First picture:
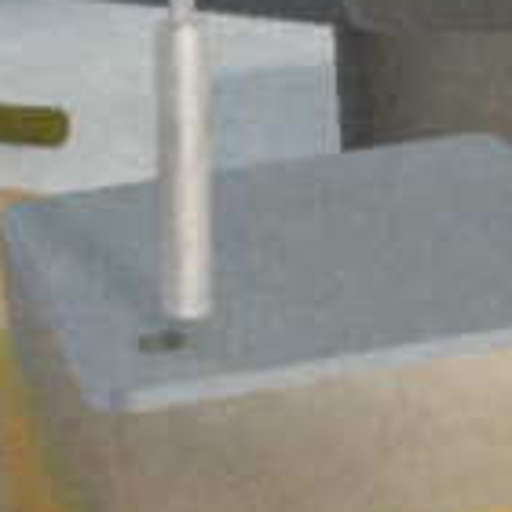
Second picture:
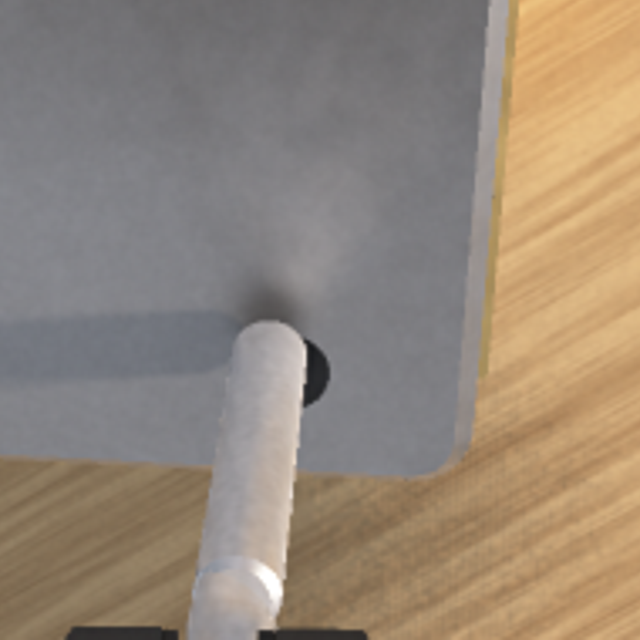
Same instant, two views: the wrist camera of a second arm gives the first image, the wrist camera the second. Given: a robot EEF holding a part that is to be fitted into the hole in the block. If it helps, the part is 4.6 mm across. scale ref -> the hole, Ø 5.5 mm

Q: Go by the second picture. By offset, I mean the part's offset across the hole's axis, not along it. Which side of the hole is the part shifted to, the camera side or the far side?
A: The camera side, 3 mm.
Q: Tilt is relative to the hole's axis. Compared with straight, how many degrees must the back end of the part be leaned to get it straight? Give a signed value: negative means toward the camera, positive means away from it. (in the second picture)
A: +5°
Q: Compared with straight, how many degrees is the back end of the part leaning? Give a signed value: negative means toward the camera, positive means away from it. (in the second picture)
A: -5°
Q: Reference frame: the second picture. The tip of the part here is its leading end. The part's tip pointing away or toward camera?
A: away
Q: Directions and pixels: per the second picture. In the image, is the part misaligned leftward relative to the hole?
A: Yes
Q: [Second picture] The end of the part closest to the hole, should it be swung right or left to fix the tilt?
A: It should be swung left.
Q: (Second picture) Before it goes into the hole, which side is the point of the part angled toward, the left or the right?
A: It's angled toward the right.
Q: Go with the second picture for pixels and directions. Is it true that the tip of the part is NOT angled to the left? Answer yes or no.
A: yes
